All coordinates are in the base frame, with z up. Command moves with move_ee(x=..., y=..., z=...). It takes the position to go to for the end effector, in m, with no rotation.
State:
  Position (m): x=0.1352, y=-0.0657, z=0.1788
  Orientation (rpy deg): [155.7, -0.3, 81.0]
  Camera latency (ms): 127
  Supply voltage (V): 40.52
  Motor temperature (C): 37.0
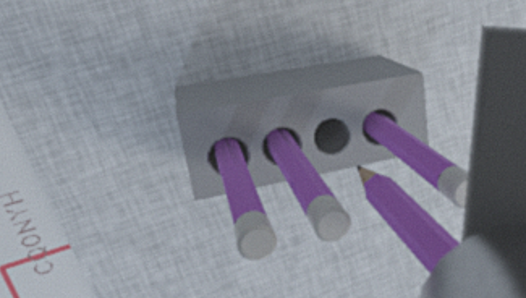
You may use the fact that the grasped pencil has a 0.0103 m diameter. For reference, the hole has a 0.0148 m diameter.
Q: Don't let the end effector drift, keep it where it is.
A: move_ee(x=0.1352, y=-0.0657, z=0.1788)

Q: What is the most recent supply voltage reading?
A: 40.52 V
